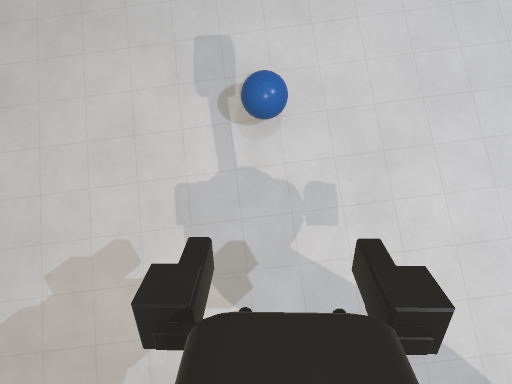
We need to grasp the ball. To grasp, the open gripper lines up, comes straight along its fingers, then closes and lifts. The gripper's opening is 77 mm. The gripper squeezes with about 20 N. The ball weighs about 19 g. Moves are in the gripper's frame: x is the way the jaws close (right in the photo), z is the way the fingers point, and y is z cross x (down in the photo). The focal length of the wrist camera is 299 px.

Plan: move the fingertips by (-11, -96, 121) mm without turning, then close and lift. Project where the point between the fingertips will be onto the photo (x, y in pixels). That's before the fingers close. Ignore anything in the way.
(264, 54)

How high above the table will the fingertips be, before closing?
43 mm

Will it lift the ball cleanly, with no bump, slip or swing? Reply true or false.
false
